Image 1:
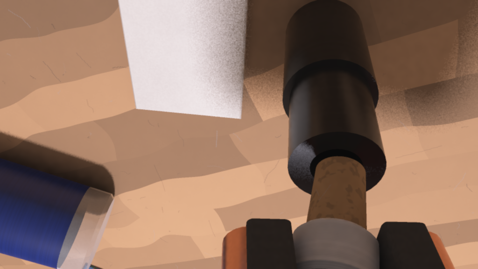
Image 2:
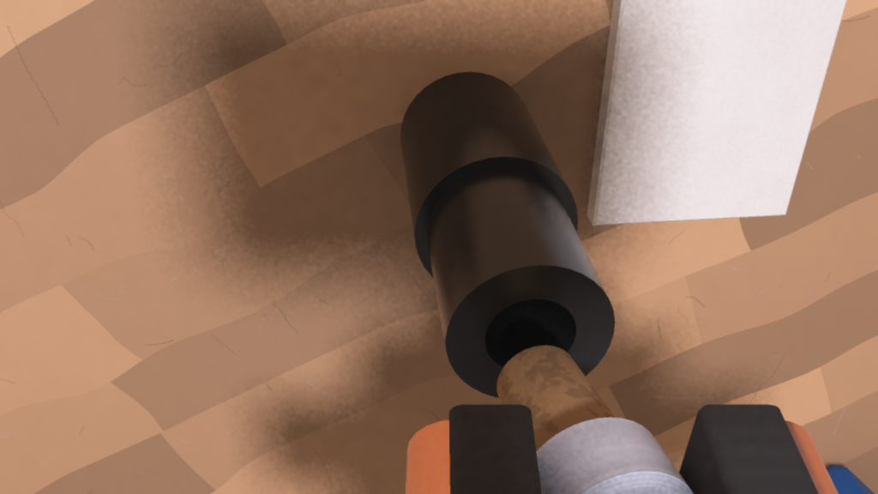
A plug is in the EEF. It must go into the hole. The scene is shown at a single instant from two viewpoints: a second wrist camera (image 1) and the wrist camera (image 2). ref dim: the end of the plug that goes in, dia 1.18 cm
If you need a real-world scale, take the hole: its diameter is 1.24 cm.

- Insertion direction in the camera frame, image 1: [0.11, -0.66, 0.74]
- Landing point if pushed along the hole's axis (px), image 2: [529, 356]
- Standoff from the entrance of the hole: 0.47 cm
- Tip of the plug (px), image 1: [340, 172]
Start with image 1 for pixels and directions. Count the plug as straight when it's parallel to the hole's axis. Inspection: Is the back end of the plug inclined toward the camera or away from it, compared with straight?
The back end is inclined 3° away from the camera.
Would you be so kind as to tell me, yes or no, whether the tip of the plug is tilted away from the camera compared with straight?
No
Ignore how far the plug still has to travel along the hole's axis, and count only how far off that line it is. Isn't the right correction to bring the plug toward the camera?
No
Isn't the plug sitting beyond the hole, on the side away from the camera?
No
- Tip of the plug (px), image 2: [536, 380]
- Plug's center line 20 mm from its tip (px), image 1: [333, 253]
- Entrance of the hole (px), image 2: [530, 336]
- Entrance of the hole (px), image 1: [336, 167]
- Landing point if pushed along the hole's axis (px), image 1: [338, 157]
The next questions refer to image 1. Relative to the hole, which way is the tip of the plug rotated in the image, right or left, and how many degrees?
Right, 8 degrees
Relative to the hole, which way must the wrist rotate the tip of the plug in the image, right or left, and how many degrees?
Left, 8 degrees
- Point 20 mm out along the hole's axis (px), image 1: [342, 239]
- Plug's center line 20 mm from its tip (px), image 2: [598, 491]
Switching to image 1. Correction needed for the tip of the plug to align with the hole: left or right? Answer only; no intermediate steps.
Left
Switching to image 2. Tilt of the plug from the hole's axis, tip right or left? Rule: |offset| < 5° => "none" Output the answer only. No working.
Left
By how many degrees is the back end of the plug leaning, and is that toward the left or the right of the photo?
8°, toward the right.
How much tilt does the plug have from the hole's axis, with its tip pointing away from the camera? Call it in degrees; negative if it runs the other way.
3
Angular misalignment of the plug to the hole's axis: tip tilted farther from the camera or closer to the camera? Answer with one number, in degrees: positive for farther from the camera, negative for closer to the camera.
3
